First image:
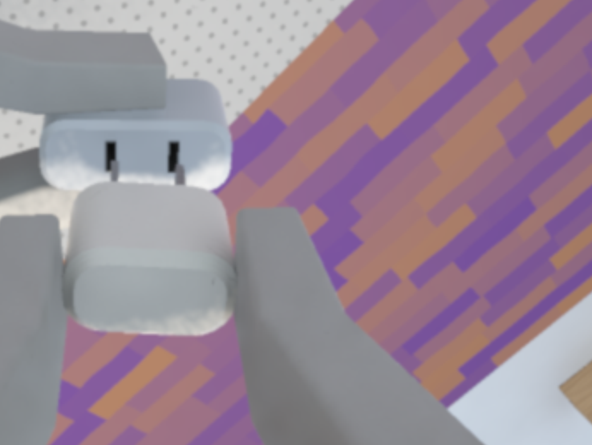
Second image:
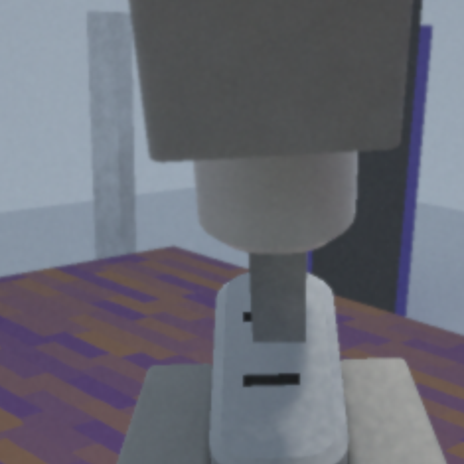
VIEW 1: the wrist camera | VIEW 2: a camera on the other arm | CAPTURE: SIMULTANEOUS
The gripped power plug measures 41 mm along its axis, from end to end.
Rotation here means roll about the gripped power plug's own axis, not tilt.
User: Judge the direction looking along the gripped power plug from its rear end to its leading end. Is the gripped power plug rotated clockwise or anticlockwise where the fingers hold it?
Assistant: Clockwise
